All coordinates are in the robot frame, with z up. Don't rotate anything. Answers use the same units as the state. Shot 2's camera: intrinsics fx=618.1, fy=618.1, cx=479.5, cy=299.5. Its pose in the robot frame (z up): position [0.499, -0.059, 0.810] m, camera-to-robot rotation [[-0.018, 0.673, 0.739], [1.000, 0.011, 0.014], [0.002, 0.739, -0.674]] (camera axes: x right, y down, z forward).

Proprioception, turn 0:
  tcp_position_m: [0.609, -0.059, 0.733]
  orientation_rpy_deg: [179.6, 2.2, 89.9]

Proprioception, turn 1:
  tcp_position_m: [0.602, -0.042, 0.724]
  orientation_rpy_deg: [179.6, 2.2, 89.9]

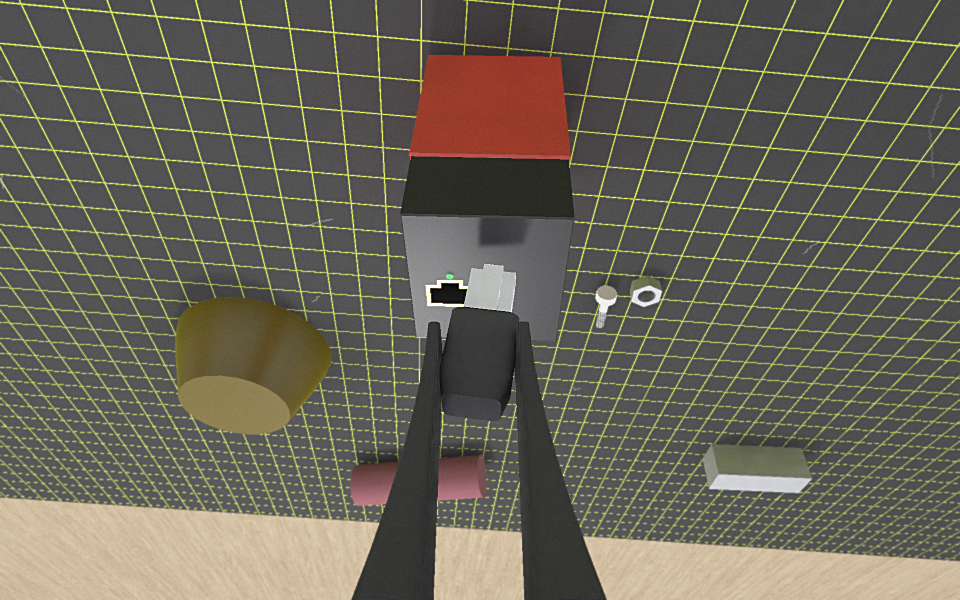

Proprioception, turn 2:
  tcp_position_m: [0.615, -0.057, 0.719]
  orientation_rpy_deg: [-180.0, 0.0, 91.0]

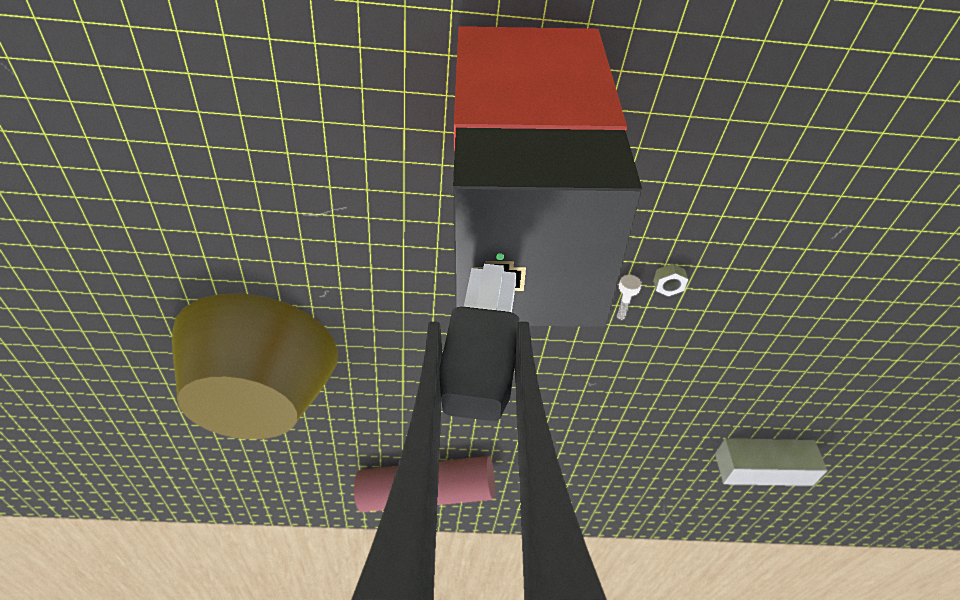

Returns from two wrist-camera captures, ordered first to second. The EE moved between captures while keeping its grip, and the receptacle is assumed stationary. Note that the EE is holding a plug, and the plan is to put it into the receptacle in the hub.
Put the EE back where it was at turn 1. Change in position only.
[-0.013, 0.015, 0.005]
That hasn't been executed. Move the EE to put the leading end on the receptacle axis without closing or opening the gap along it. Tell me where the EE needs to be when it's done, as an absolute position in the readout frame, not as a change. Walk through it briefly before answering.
Now at [0.615, -0.057, 0.719]
Move by [0.003, 0.001, 0.000]
x: 0.615 + 0.003 = 0.618
y: -0.057 + 0.001 = -0.056
z: 0.719 + 0.000 = 0.719
So: [0.618, -0.056, 0.719]
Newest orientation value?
[-180.0, 0.0, 91.0]
